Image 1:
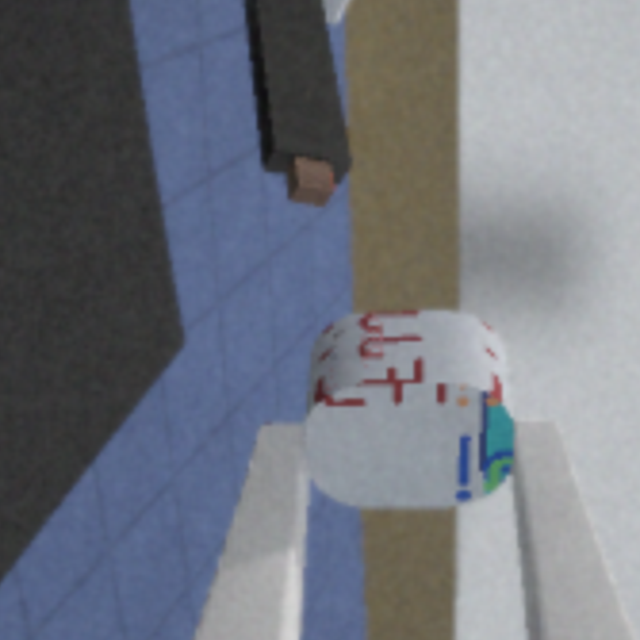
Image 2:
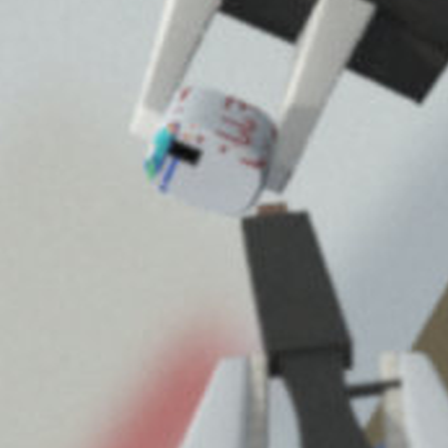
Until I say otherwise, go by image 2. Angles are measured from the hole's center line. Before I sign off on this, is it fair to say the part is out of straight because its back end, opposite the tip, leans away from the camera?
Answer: No
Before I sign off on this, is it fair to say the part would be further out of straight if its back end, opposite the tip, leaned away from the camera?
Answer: No
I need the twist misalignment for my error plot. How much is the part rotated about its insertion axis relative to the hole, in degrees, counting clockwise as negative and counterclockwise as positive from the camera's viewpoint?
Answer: 26°
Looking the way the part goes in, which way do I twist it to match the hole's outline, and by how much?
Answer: Clockwise, 26°
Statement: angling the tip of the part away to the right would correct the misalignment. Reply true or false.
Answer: true
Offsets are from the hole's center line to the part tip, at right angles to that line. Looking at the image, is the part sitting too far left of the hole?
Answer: No
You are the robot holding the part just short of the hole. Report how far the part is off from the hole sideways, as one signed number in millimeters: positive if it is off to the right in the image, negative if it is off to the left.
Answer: +20.4 mm
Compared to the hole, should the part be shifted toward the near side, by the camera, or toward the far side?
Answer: Toward the far side, 9.8 mm.
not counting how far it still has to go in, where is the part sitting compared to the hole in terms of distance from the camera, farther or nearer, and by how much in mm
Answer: nearer, 9.8 mm
